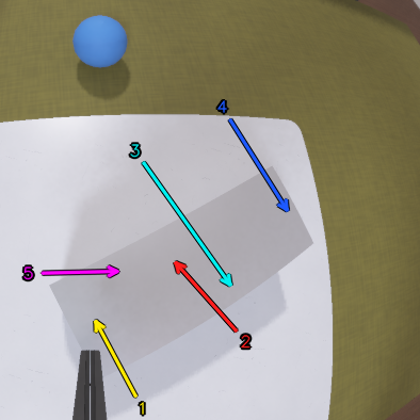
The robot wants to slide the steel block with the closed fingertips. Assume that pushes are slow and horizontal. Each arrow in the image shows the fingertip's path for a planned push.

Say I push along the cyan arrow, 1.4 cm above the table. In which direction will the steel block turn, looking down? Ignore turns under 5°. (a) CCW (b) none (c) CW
c
